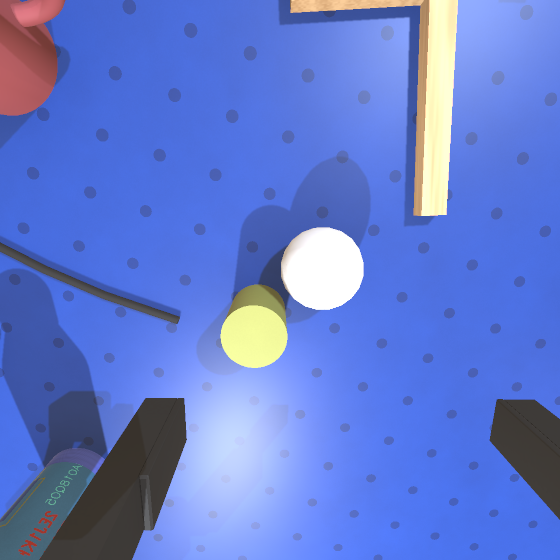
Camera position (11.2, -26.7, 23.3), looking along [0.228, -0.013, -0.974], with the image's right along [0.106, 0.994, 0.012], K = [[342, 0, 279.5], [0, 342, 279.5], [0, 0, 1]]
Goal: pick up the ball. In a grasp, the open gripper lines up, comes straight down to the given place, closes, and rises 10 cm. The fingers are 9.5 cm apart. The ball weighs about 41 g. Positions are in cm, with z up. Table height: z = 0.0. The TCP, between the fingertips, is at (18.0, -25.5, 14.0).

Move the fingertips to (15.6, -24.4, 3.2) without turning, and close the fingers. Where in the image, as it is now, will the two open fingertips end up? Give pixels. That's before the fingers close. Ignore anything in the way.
(243, 270) and (401, 271)

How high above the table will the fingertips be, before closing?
3.2 cm

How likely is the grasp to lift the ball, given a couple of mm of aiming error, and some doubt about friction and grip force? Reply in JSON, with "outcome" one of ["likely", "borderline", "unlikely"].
{"outcome": "borderline"}
